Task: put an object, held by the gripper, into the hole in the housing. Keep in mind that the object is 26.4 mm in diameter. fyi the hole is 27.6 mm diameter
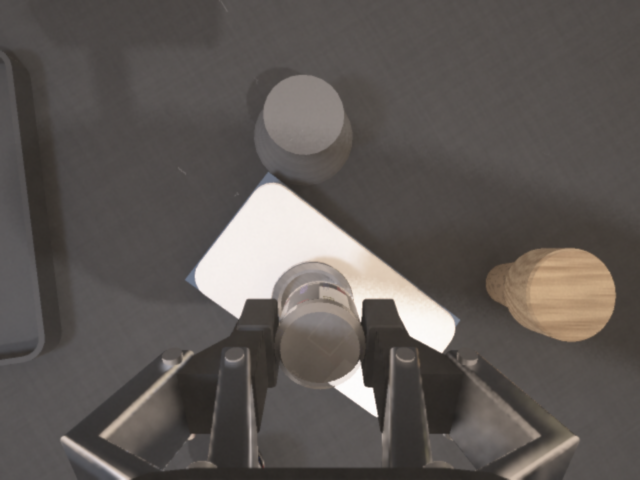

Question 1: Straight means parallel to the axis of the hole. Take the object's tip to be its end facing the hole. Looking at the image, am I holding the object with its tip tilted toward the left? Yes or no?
No

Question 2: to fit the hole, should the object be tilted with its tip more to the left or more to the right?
left

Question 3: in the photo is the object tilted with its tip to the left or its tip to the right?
right

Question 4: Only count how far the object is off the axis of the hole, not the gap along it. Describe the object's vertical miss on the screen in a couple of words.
Too far up

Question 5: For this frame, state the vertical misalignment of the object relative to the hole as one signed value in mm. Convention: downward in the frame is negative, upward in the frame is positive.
+2 mm

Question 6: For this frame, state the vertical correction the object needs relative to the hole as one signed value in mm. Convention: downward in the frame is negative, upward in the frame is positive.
-2 mm

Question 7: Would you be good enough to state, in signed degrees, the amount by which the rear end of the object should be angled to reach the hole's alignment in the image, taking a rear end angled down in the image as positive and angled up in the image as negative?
-7.6°

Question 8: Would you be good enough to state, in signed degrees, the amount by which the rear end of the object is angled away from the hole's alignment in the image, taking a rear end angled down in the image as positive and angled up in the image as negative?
+7.6°

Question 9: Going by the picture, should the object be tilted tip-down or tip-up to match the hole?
tip-down
